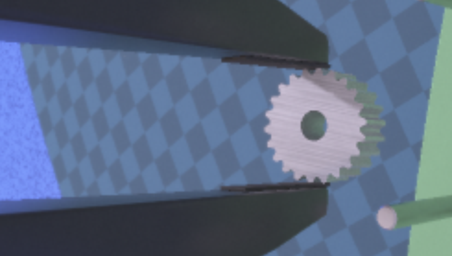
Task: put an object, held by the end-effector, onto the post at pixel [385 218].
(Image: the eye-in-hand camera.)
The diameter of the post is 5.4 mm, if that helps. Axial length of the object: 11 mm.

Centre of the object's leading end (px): x=336, y=126
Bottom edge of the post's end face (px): x=386, y=228
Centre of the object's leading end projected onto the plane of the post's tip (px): x=348, y=126
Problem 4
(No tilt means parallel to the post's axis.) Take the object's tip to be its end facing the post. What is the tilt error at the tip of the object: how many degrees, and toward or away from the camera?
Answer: 15.4° away from the camera
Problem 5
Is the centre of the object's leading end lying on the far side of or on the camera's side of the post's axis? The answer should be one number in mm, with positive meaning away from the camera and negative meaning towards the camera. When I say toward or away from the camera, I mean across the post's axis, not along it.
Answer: 8
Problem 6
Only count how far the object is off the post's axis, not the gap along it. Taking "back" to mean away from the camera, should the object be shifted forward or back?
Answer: forward
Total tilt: 15.4°
